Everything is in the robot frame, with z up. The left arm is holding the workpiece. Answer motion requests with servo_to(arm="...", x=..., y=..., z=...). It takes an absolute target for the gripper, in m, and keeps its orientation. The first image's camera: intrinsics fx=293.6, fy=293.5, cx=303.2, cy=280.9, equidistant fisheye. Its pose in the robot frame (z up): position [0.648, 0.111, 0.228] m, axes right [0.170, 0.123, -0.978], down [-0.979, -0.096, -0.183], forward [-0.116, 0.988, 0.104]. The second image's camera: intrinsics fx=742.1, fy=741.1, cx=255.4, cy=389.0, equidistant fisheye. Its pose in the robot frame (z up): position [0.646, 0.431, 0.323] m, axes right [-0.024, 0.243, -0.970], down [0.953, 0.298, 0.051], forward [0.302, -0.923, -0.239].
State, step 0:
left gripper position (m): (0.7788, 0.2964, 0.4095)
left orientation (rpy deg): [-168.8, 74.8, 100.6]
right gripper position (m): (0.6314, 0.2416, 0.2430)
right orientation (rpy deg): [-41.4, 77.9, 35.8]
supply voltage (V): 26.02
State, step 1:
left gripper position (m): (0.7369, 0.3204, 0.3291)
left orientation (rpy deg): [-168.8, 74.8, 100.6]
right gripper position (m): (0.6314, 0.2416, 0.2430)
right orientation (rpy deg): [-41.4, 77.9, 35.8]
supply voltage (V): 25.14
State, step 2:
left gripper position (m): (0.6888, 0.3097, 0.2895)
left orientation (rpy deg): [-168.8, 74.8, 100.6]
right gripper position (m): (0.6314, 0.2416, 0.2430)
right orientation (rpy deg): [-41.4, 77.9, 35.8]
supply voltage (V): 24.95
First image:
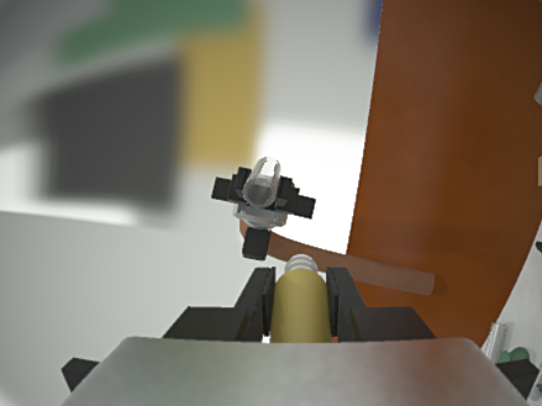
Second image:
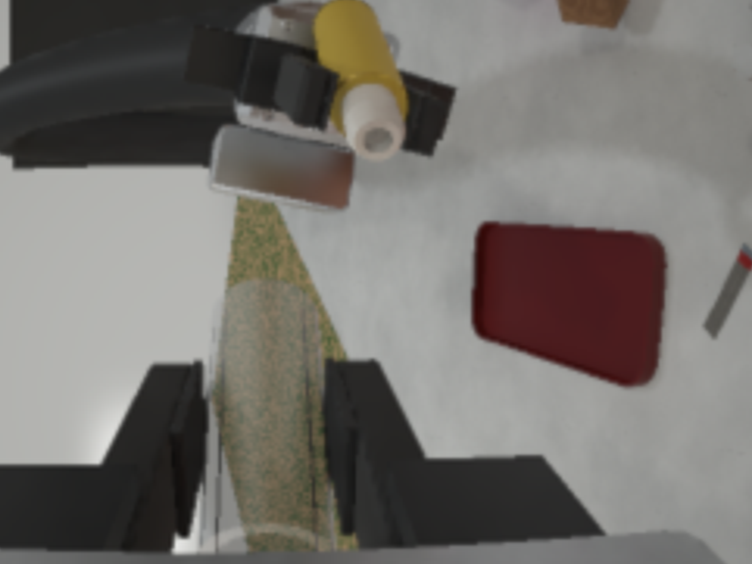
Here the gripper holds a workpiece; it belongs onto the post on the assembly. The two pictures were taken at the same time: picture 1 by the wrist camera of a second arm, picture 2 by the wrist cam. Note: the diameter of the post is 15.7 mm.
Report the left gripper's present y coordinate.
0.3097 m

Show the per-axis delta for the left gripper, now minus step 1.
(-0.0481, -0.0107, -0.0396)

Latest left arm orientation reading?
[-168.8, 74.8, 100.6]

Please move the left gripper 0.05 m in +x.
servo_to(arm="left", x=0.7388, y=0.3097, z=0.2895)

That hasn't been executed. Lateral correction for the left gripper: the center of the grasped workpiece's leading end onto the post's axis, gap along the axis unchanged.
servo_to(arm="left", x=0.6816, y=0.3207, z=0.2619)
